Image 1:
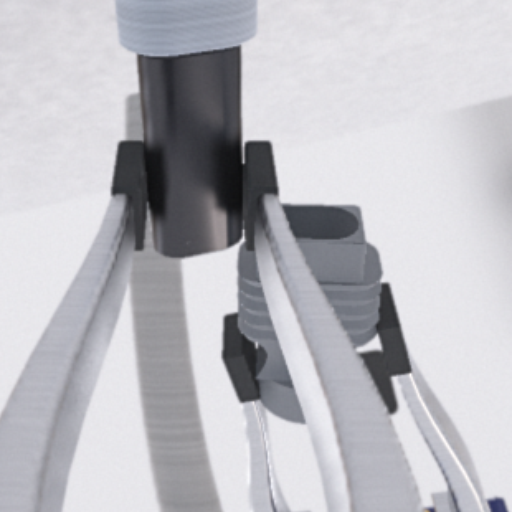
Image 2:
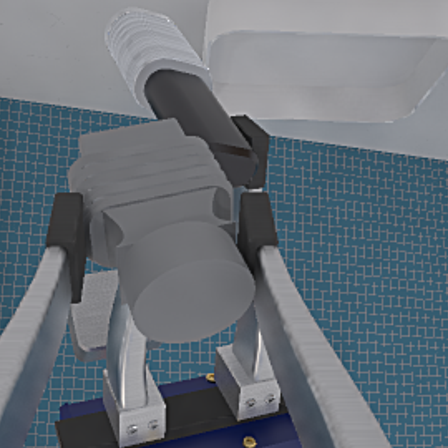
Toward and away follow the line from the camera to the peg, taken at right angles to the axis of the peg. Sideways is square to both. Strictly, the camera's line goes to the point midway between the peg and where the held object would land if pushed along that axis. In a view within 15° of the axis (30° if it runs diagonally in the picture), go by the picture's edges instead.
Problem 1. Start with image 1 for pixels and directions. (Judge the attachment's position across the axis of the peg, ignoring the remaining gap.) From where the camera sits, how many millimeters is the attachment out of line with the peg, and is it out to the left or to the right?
28.2 mm, to the right
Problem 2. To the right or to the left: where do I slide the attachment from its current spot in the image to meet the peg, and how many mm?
To the left, 28.2 mm
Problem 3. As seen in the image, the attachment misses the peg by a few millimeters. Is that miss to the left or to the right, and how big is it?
To the right, 28.2 mm
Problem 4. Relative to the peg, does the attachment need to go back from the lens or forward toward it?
Forward toward the lens, 10.4 mm.
